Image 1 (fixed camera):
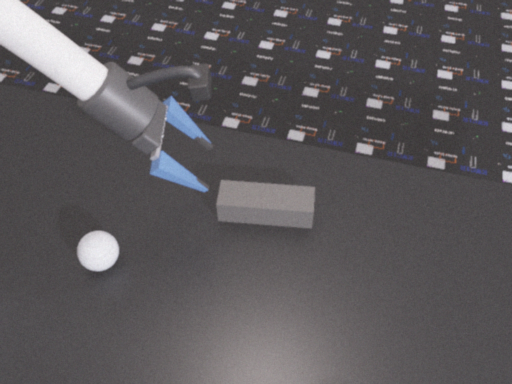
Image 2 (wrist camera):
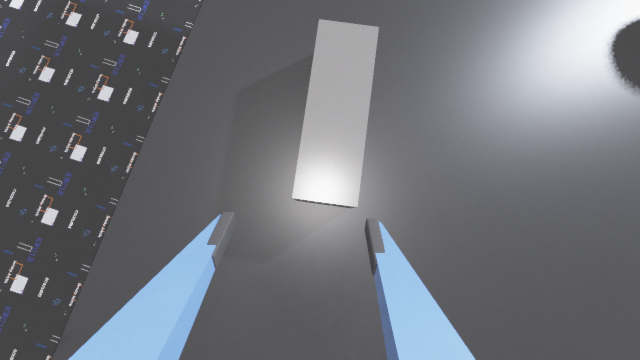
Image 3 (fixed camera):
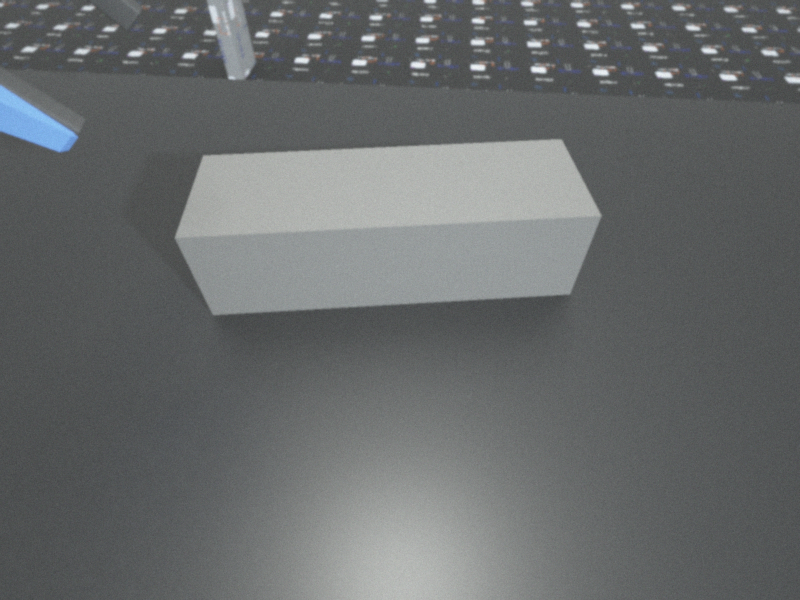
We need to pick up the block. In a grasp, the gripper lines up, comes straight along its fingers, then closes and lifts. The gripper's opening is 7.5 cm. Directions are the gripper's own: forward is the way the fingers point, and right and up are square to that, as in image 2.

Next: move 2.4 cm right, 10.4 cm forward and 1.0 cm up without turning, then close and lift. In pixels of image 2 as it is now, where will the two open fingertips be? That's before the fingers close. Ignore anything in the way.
(295, 133) and (379, 137)

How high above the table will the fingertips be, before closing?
0.9 cm

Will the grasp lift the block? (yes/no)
yes

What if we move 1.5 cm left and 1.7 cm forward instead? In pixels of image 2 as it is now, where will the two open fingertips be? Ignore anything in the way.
(220, 198) and (338, 204)

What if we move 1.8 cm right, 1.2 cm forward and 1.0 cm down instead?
(271, 219) and (388, 224)

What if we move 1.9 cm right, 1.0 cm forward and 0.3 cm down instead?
(272, 213) and (394, 218)

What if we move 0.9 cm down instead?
(237, 229) and (363, 235)
